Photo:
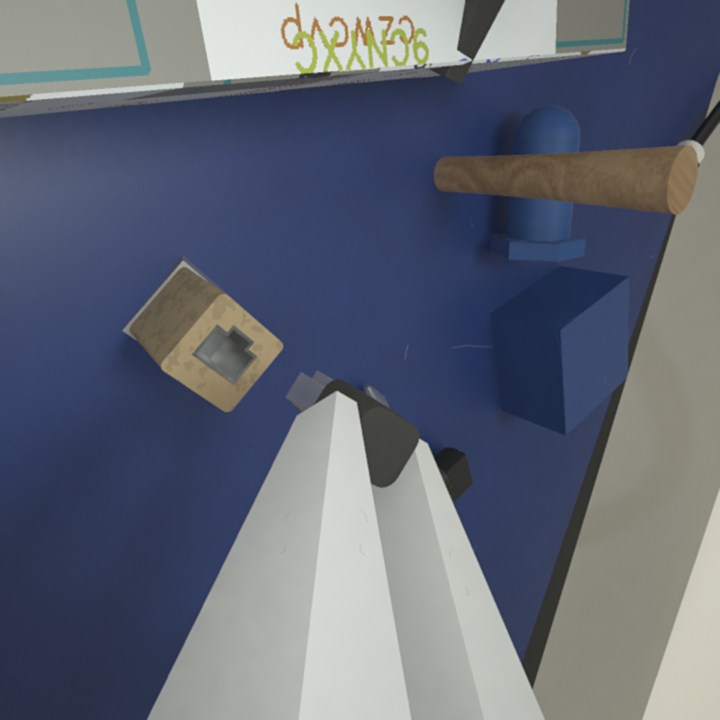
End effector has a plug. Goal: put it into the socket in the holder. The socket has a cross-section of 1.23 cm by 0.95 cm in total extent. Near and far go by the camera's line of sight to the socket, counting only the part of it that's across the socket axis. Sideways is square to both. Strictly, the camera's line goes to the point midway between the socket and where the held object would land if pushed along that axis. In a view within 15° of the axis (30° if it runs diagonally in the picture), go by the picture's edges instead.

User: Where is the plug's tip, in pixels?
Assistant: (312, 395)
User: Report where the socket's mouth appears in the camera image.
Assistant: (225, 355)
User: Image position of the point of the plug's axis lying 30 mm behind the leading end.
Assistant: (375, 443)
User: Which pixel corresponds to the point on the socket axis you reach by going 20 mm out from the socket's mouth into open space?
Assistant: (264, 389)
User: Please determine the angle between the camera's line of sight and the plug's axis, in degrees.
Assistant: 30°
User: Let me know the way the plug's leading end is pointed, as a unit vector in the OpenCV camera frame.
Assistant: [-0.46, -0.25, 0.85]
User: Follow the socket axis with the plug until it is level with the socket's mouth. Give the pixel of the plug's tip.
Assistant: (282, 371)
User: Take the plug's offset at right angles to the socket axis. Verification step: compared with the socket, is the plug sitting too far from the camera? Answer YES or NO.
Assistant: YES
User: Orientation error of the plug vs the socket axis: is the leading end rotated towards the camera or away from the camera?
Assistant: Away
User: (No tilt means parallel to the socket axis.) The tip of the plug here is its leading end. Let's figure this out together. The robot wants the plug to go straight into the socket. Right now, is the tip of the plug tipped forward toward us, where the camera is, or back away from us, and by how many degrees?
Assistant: Back away from us, 10 degrees.
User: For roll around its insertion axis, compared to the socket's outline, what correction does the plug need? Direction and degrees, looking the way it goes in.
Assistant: Clockwise 8°
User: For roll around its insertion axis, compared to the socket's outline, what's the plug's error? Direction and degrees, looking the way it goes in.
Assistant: Counterclockwise 8°
